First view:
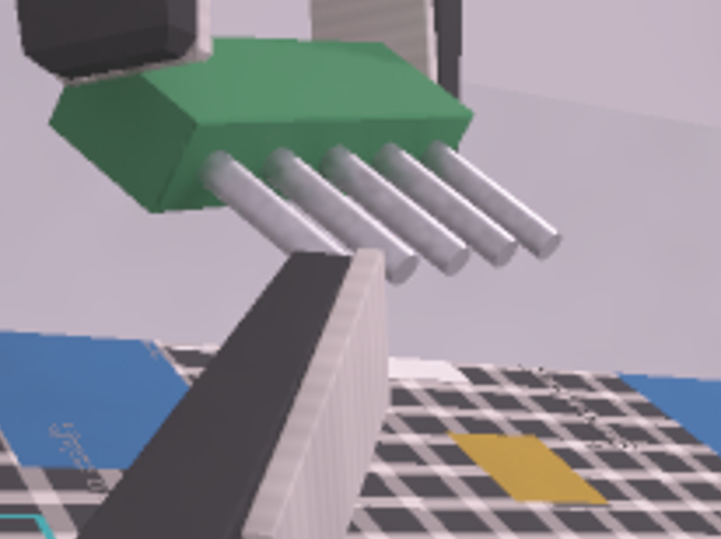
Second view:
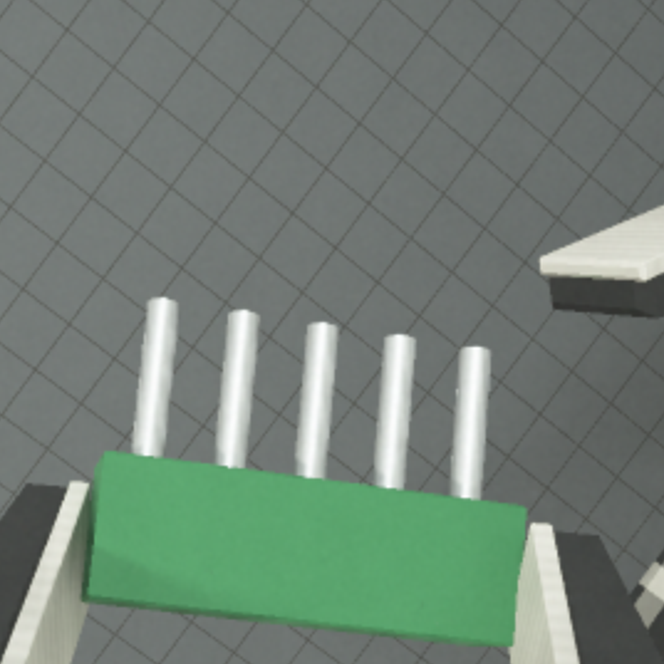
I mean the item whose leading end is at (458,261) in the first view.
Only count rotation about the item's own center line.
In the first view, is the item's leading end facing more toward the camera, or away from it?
Toward
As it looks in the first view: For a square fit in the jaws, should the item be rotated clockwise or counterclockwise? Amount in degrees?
Clockwise, 15 degrees
